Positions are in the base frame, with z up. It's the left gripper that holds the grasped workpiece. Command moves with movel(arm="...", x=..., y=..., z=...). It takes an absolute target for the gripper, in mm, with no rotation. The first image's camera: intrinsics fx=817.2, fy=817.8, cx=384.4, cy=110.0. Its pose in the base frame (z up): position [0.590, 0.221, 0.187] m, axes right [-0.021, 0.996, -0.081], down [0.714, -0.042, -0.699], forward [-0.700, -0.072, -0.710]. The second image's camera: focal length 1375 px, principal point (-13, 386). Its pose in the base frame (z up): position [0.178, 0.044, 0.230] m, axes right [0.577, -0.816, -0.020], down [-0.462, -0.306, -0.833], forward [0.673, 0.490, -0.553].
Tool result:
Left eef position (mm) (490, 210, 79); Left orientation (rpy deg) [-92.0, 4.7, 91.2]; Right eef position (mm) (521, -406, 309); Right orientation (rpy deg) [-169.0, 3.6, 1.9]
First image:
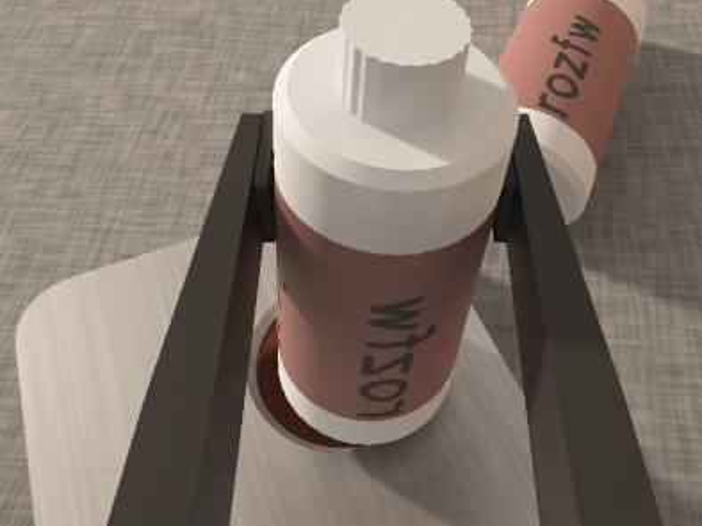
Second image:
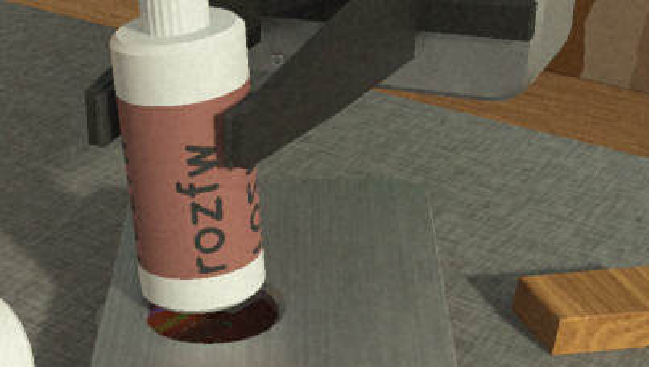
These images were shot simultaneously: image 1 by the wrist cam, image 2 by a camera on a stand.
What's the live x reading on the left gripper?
490 mm
